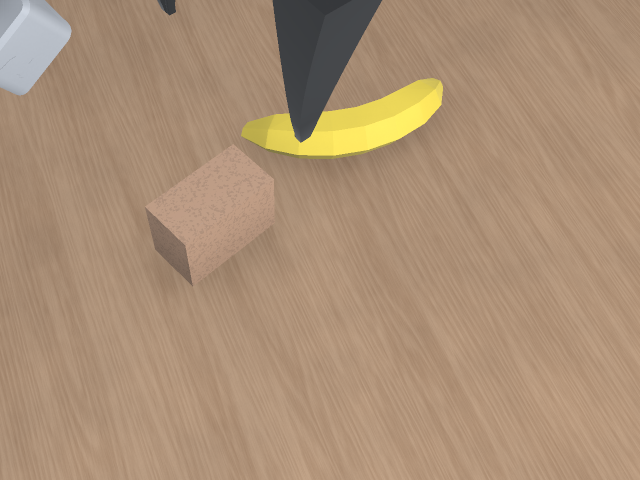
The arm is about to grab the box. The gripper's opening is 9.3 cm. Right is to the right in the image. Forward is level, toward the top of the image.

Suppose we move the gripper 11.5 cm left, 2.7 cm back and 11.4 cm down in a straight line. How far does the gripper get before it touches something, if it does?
All the way
